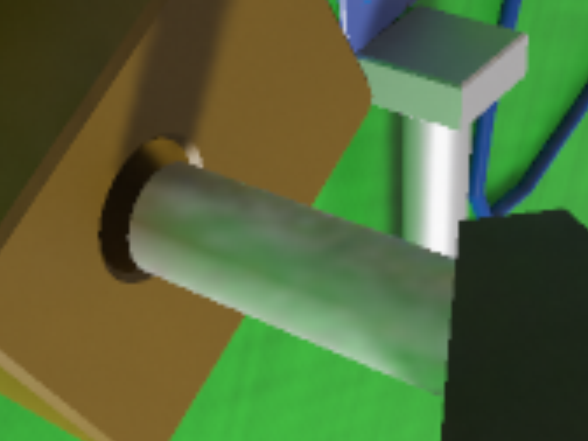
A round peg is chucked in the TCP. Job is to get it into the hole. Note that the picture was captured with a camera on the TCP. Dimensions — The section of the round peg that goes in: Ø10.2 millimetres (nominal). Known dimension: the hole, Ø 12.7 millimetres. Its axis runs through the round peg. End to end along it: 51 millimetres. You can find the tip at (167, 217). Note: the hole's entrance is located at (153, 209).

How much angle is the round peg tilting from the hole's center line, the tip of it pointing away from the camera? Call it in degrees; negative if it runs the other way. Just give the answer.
0

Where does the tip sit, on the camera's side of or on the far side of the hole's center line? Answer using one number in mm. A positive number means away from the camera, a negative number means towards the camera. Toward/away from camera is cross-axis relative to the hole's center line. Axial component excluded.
-1.5

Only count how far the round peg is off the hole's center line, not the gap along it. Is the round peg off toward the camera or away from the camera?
toward the camera

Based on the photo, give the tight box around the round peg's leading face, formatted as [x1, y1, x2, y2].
[128, 161, 203, 271]

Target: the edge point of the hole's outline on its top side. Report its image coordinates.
(180, 143)

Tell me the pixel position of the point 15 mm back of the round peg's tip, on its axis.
(308, 272)

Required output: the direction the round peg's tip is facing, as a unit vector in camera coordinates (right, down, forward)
[-0.76, -0.29, 0.58]

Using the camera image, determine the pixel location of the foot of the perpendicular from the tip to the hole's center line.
(177, 219)

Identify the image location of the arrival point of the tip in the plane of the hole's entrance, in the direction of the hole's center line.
(143, 207)
